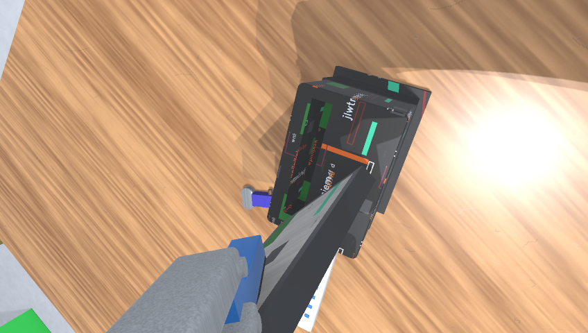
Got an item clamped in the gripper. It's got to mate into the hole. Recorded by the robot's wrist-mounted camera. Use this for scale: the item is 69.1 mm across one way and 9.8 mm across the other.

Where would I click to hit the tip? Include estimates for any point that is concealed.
(323, 203)
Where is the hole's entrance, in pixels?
(305, 162)
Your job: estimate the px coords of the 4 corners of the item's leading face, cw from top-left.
(282, 224), (363, 166), (373, 178), (290, 233)
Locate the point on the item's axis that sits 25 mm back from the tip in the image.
(304, 228)
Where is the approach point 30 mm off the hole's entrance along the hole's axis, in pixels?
(284, 178)
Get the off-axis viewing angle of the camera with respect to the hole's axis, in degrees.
25.8
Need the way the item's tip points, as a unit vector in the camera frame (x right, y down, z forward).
[0.43, -0.39, 0.81]
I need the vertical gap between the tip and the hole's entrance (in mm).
5.0
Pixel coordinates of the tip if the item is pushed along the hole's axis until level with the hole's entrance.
(325, 200)
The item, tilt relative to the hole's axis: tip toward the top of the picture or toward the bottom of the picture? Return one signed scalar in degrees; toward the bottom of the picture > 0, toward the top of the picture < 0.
-8.1
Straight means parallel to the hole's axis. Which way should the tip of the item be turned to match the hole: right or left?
Left
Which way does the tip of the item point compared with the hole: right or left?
Right
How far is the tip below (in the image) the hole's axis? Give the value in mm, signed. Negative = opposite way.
21.2
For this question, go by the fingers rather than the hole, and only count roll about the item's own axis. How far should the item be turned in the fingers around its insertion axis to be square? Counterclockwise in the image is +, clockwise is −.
-30.5°
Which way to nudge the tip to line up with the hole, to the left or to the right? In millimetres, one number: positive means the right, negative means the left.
-12.3
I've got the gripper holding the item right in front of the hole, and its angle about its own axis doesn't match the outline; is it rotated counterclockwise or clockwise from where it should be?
It's rotated 32.5° clockwise from where it should be.
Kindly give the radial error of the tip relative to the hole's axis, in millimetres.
24.5
